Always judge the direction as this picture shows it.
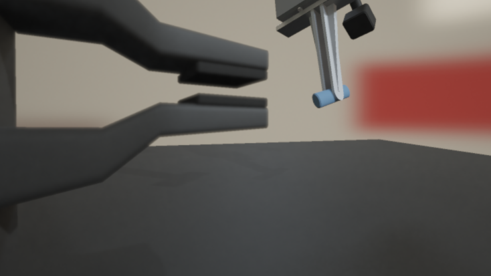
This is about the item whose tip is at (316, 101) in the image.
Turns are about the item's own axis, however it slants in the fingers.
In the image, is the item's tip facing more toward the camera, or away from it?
toward
